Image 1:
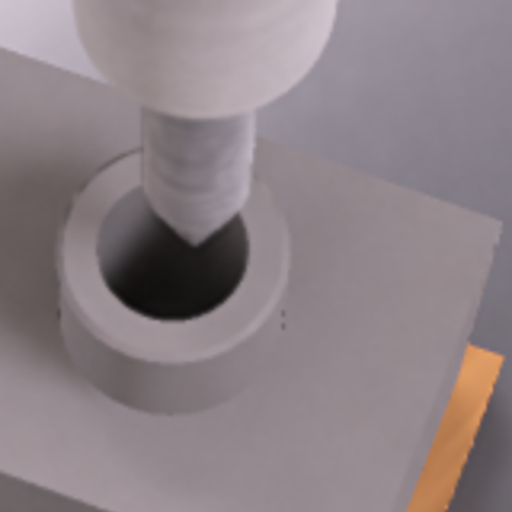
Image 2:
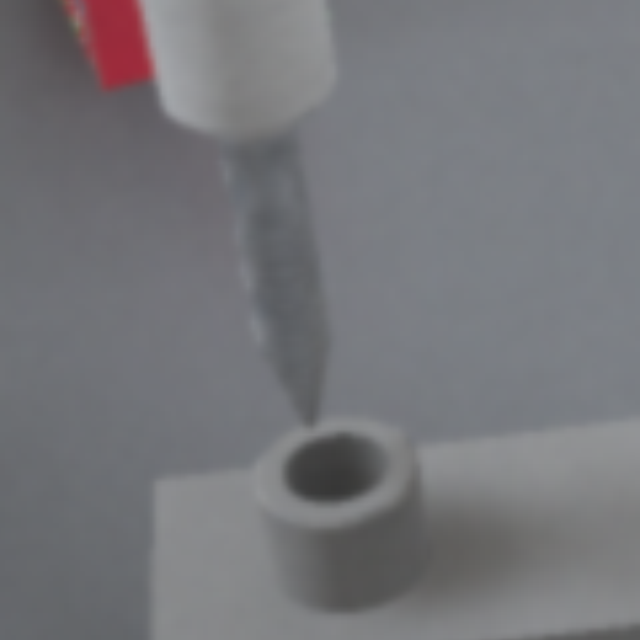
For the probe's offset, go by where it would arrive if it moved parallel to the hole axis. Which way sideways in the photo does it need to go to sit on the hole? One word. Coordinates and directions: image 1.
left
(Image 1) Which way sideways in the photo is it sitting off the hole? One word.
right
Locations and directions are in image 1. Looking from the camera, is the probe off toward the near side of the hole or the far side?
Near side
